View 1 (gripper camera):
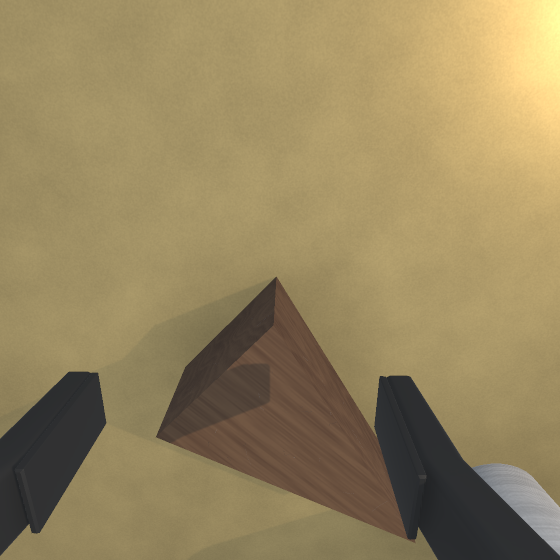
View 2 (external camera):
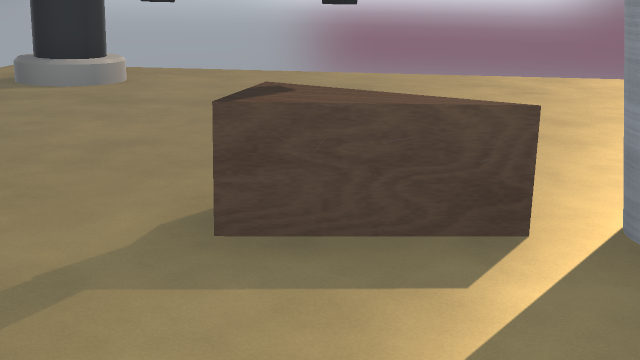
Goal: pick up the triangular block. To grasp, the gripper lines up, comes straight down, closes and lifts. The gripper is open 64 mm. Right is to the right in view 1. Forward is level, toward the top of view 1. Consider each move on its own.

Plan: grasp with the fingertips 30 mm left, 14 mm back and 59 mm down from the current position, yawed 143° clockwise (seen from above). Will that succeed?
No

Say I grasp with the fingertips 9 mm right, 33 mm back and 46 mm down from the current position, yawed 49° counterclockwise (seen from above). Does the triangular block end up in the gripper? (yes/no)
yes

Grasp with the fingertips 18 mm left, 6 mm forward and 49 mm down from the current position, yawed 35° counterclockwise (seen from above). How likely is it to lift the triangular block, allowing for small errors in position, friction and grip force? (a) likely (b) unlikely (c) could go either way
b

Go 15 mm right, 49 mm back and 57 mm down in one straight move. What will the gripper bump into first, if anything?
The triangular block

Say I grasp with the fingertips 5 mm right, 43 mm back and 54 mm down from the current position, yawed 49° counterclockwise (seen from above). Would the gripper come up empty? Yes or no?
No

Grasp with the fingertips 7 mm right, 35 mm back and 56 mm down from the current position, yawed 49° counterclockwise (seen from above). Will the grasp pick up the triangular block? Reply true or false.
true
